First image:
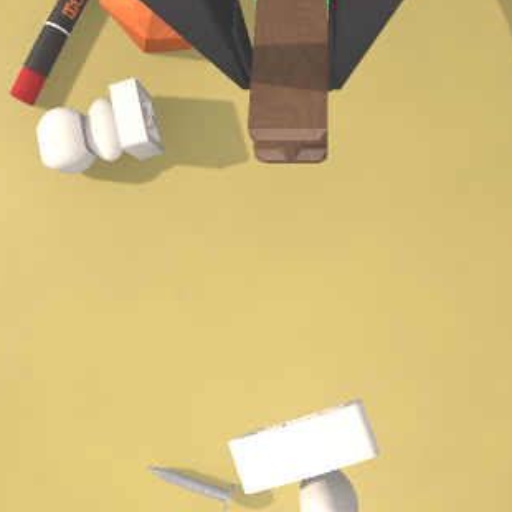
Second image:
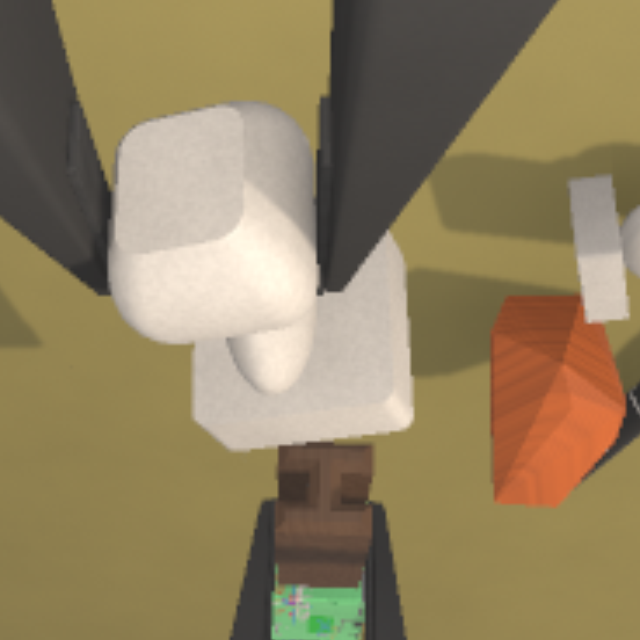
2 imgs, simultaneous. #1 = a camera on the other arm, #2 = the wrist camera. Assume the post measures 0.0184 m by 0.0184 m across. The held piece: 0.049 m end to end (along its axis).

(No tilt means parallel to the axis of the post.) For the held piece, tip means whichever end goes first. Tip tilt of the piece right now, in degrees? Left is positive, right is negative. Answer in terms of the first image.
+18°

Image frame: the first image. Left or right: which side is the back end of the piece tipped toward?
Right

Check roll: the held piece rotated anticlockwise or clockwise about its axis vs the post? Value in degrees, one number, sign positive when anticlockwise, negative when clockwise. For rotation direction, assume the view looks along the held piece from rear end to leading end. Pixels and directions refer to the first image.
3

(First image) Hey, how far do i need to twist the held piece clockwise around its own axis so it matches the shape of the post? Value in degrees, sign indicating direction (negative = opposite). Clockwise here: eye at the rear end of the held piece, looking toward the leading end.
3

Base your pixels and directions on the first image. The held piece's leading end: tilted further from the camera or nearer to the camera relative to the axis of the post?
further
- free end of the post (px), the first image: (289, 152)
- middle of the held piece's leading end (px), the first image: (299, 419)
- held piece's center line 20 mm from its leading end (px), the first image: (329, 503)
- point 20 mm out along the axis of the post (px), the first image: (287, 232)
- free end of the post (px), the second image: (325, 484)
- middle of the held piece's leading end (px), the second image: (314, 350)
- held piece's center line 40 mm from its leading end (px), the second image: (208, 216)
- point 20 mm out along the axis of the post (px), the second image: (328, 449)
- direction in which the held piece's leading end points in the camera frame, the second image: [0.32, 0.37, 0.87]
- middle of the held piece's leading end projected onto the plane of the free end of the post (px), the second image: (308, 483)
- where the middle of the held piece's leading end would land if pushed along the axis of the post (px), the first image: (302, 152)
